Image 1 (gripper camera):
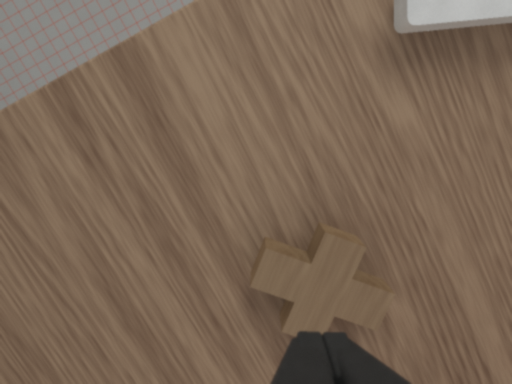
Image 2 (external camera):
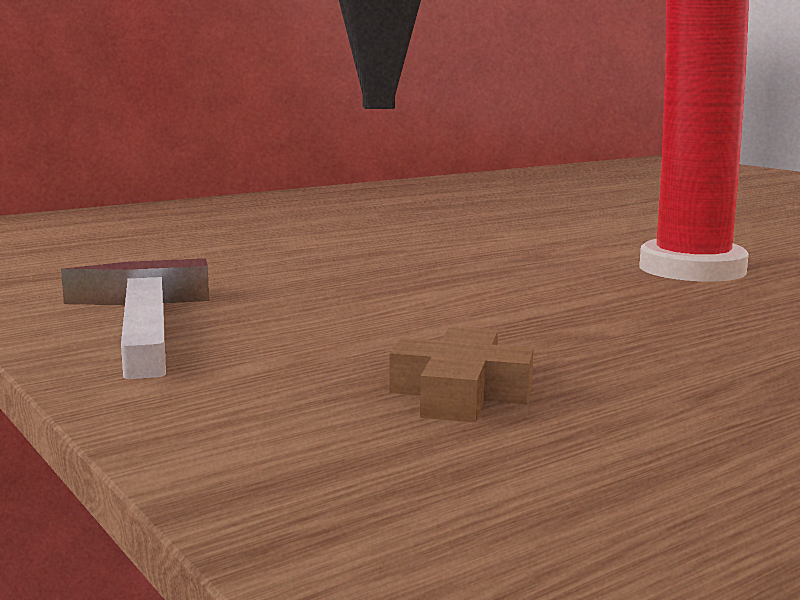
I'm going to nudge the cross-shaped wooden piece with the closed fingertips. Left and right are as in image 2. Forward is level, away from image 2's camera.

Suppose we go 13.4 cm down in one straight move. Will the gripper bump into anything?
No
